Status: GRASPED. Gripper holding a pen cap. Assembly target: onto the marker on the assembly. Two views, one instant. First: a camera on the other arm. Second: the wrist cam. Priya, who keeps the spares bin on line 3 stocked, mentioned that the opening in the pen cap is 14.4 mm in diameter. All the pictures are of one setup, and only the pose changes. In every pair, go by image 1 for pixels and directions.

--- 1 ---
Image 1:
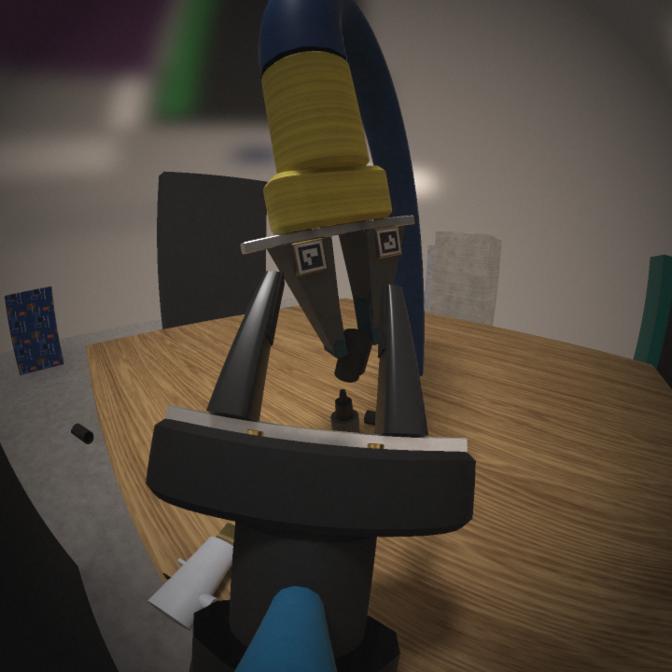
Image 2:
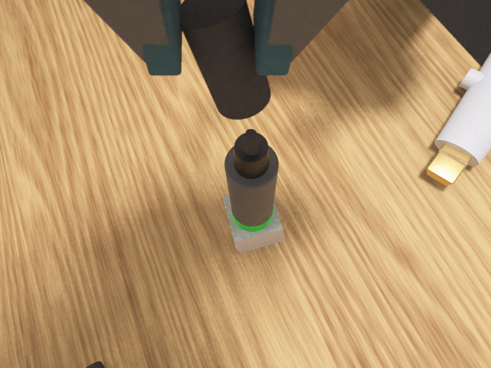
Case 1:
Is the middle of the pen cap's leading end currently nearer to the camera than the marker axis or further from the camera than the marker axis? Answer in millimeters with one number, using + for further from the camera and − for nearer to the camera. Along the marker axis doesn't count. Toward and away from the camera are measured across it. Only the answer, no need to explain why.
-3
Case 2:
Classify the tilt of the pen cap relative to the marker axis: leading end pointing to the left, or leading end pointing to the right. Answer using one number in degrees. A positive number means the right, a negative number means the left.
-16
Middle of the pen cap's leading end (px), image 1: (346, 375)

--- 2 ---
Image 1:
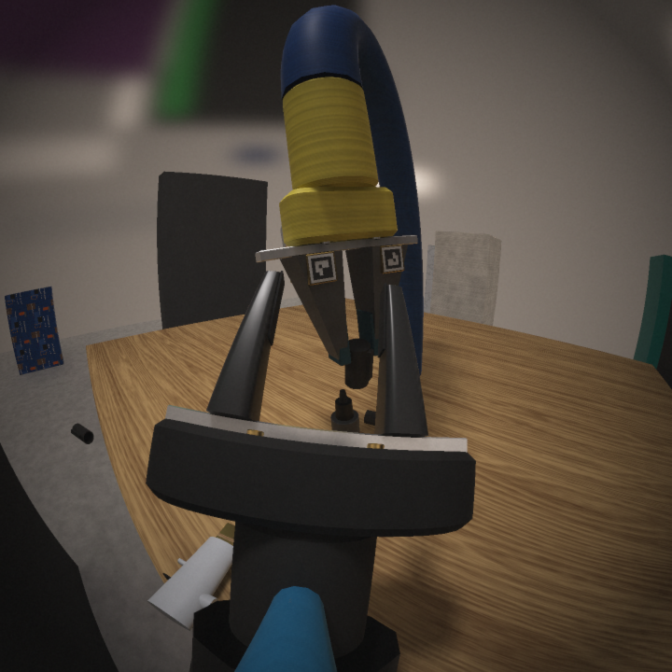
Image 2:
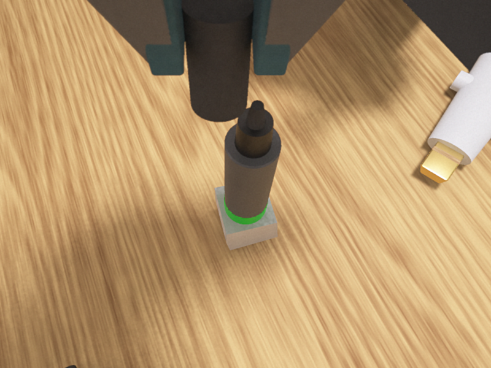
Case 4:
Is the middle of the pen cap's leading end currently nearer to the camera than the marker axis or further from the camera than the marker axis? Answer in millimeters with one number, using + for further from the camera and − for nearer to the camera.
6
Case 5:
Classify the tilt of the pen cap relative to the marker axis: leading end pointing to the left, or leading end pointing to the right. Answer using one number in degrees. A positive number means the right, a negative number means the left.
-4
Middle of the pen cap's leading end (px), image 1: (356, 382)

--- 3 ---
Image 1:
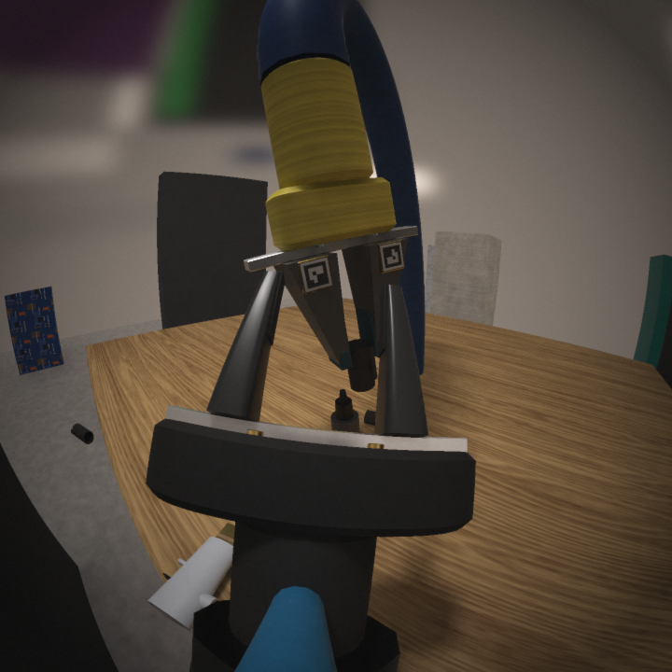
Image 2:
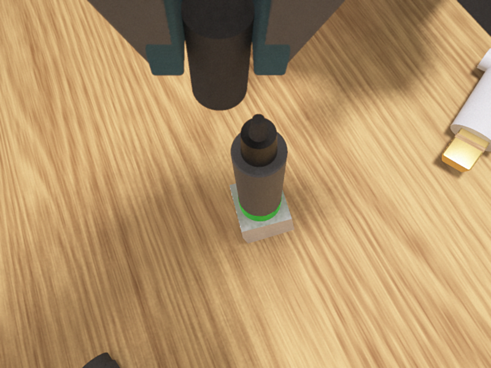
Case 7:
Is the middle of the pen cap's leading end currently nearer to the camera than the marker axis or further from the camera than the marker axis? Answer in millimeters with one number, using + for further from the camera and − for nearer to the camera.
-3
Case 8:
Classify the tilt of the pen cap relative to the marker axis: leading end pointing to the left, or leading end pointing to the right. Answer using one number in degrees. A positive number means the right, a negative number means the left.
5
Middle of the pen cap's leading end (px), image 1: (363, 385)

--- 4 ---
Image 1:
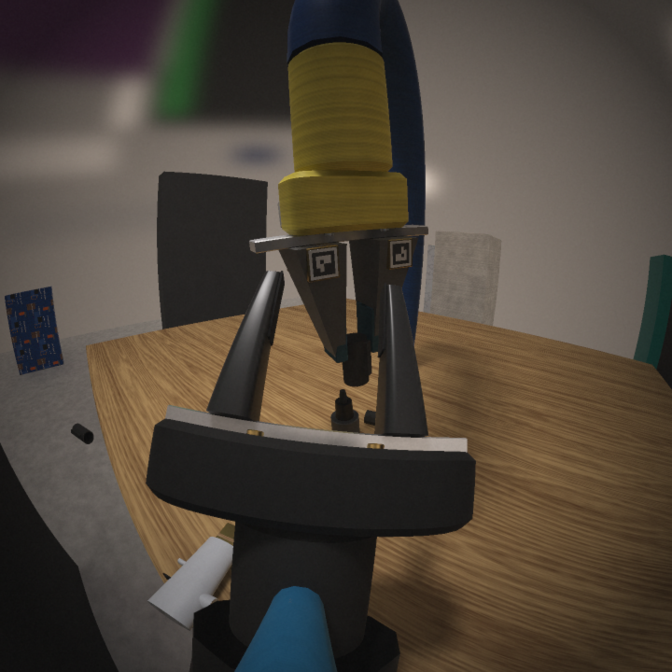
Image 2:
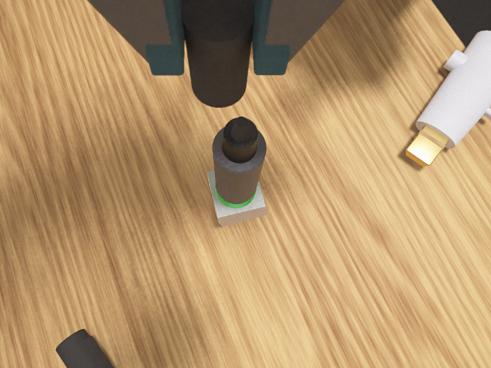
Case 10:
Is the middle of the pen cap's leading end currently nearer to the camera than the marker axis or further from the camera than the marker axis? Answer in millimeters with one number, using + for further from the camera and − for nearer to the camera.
-4
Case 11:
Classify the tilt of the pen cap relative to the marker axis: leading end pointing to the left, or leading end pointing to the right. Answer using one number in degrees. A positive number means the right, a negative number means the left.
1
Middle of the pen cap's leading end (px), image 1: (356, 380)
